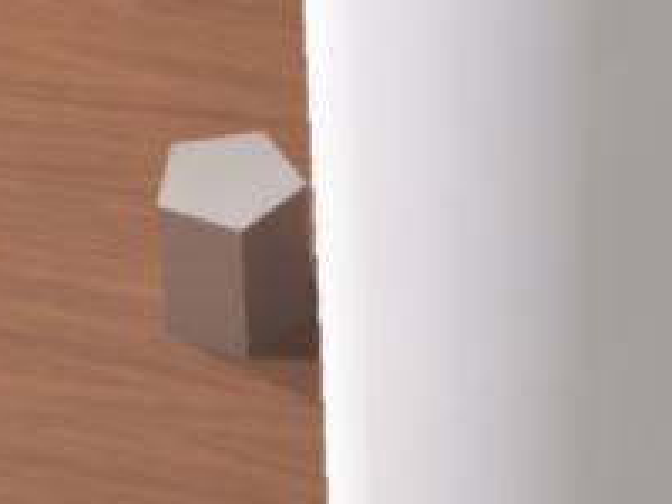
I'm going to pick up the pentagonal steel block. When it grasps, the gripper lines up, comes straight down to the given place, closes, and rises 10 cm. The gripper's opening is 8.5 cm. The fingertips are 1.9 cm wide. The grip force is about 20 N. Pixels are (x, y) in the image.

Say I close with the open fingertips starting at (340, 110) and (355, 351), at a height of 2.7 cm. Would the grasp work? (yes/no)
no
